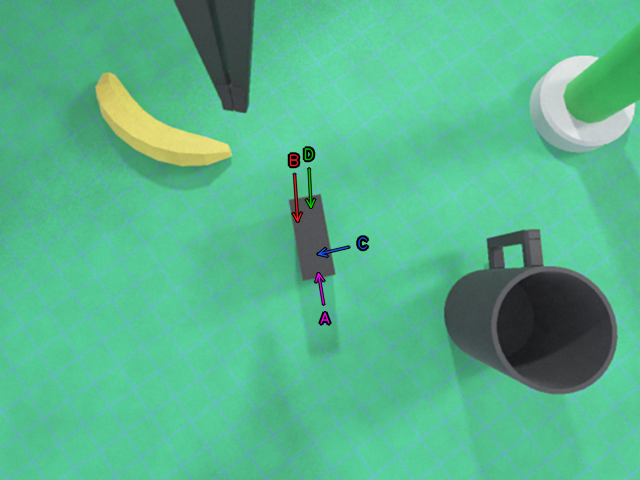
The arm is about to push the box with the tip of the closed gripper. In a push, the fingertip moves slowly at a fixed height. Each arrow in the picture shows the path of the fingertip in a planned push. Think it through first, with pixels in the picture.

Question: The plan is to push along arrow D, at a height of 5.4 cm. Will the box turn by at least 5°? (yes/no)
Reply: Center of mass: (312, 240)
Path: (309, 168) to (310, 207)
The line of the push goes through the center of mass.
That leaves almost no lever to turn it.
Answer: no
